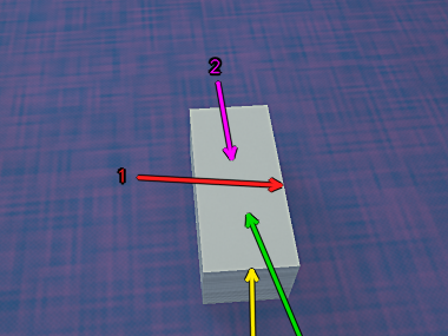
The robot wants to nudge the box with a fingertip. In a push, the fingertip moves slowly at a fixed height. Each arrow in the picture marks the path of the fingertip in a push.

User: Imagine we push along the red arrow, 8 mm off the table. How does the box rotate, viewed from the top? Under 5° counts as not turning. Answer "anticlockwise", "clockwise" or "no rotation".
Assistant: clockwise
